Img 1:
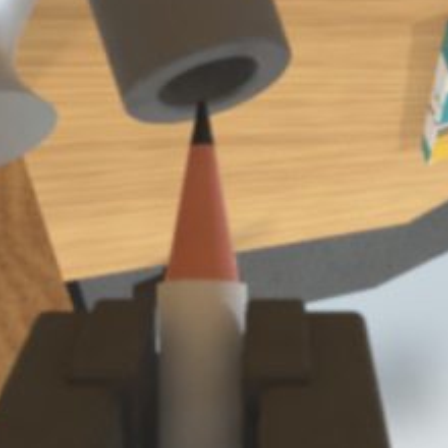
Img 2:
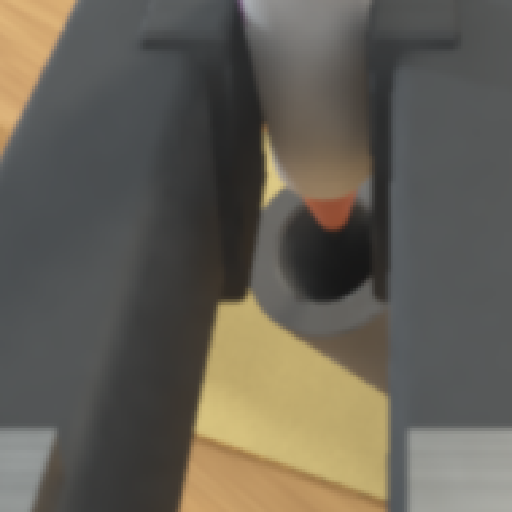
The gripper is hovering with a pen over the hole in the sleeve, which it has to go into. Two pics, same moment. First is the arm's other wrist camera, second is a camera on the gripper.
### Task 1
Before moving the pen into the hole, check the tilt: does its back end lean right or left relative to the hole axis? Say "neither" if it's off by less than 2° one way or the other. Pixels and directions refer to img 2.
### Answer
Right

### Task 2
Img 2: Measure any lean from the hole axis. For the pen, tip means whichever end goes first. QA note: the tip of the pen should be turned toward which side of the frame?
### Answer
Right

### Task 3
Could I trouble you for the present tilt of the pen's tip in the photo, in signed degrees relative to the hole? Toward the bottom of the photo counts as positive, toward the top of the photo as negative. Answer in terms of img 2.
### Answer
+2.5°

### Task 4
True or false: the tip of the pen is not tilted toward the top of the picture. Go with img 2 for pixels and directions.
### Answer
True

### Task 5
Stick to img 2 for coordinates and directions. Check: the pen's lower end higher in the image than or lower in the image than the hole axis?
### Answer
Higher

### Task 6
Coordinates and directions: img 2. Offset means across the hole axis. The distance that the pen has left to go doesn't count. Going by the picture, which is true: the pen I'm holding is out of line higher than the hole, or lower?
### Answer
higher
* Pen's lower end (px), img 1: (202, 101)
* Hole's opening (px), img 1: (209, 85)
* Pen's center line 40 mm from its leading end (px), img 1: (202, 438)
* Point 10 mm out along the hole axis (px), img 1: (235, 165)
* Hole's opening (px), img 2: (327, 247)
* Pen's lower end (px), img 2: (335, 234)
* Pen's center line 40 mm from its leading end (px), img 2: (313, 61)
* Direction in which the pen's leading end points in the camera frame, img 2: [0.00, 0.49, 0.87]
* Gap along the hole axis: 1.2 mm
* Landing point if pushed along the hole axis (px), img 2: (338, 237)
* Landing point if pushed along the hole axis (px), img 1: (199, 92)

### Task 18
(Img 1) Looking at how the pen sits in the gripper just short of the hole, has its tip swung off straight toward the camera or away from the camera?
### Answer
Its tip has swung 1.6° toward the camera.

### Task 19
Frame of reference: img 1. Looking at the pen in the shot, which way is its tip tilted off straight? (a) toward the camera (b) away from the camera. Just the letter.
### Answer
a
